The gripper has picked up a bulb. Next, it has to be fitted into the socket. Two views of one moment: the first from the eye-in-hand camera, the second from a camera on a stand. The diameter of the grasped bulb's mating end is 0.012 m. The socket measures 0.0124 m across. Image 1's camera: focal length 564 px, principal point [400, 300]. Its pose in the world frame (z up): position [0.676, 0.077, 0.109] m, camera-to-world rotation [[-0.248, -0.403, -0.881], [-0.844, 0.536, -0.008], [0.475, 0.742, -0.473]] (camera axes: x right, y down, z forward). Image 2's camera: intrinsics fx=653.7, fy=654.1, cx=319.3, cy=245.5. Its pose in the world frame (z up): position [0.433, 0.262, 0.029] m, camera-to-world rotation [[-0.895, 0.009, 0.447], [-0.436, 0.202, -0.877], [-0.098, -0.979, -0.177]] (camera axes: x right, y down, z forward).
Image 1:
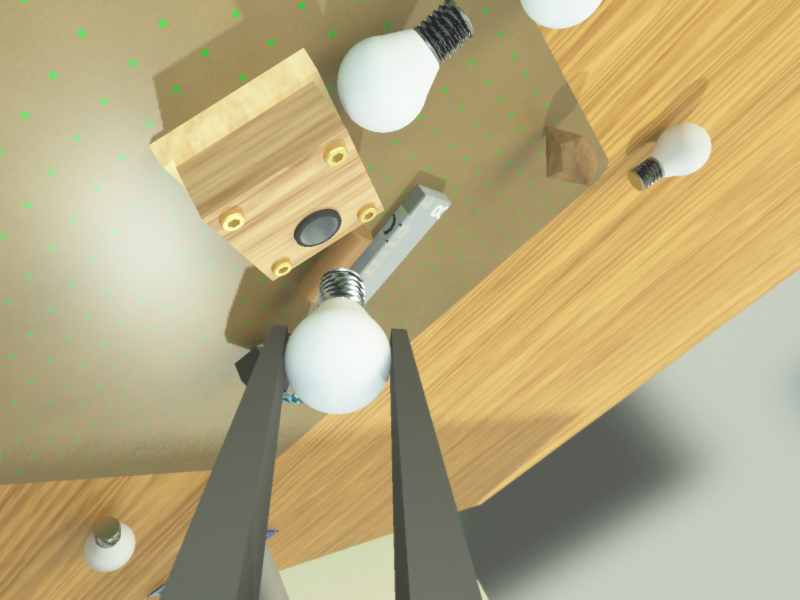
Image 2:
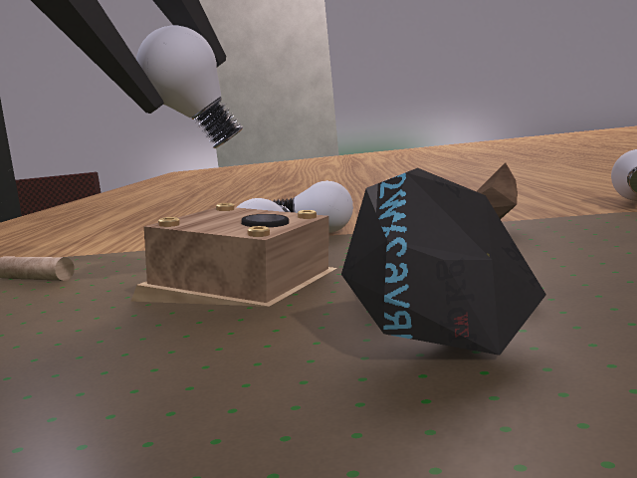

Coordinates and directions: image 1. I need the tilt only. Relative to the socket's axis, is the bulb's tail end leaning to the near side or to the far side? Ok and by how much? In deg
Near side, 29°
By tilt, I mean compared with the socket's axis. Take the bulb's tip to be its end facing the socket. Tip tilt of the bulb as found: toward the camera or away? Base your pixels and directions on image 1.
As found, the tip is tilted 29° away from the camera.
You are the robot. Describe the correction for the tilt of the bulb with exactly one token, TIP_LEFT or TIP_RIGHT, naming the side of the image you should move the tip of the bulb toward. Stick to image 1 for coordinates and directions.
TIP_LEFT
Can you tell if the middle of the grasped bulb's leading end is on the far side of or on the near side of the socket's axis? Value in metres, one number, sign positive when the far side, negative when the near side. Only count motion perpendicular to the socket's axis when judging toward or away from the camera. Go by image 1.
-0.012
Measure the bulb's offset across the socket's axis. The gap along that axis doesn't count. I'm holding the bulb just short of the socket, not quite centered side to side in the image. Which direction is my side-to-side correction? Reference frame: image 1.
Rightward.
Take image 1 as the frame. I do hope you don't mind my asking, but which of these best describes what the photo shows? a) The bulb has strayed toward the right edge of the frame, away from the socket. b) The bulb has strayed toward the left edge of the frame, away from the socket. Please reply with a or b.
b
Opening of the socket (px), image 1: [319, 230]
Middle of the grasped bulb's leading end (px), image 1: [342, 284]
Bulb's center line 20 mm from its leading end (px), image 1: [339, 339]
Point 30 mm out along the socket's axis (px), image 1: [367, 310]
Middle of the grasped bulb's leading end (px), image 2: [228, 138]
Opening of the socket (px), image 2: [265, 217]
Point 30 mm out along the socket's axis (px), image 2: [263, 122]
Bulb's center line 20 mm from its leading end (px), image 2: [189, 85]
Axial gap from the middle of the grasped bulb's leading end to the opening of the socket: 0.025 m
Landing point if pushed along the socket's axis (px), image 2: [231, 215]
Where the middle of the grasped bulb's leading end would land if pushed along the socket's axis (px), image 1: [301, 215]
